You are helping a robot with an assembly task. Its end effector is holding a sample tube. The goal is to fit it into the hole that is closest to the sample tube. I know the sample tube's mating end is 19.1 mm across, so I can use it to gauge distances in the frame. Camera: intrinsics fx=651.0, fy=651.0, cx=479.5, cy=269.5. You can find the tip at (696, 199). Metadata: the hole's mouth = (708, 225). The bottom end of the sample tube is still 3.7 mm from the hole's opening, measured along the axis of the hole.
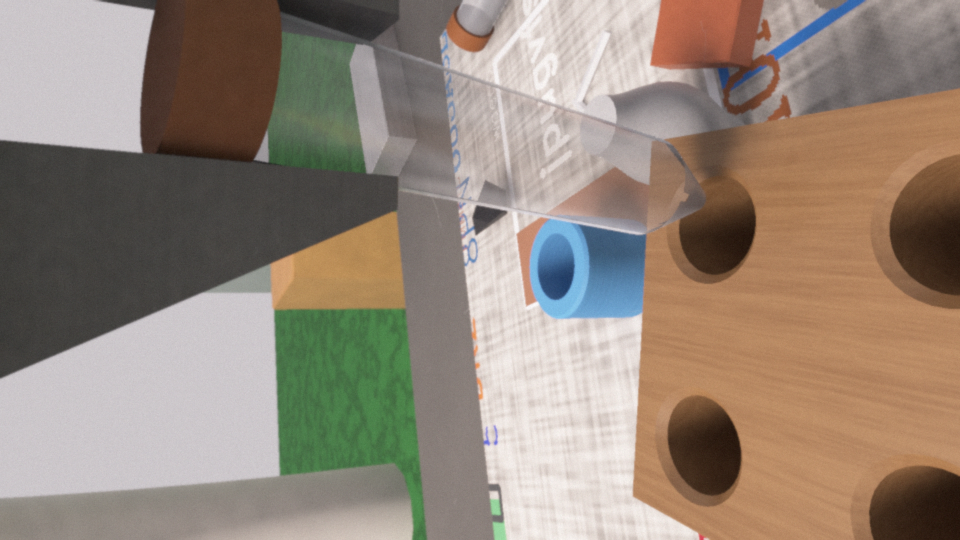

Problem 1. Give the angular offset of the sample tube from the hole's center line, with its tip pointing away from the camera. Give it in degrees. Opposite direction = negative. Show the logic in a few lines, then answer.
If it were straight, the sample tube would be seen about 45° from end-on
It's seen about 36° from end-on
Its back end leans 45 - 36 = 9° towards the camera, so its tip points away from the camera
Answer: +9
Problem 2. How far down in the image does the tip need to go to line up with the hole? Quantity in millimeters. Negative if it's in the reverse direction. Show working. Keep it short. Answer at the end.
Tip at (696, 199), hole at (708, 225)
Gap along the axis ≈ 3.7 mm
Pushed straight in, it lands at (709, 200)
Its miss has a component of 24.2 px up in the image
Scale that way ≈ 4.7 px/mm
Offset = 24.2 / 4.7 = 5.1 mm
Answer: +5.1
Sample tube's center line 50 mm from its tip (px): (515, 153)
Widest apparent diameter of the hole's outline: 100 px
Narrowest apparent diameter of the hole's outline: 76 px
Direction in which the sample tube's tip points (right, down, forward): [0.80, 0.09, 0.60]
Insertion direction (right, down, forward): [0.89, 0.02, 0.45]
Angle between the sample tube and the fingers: 8°
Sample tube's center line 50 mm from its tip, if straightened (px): (486, 180)
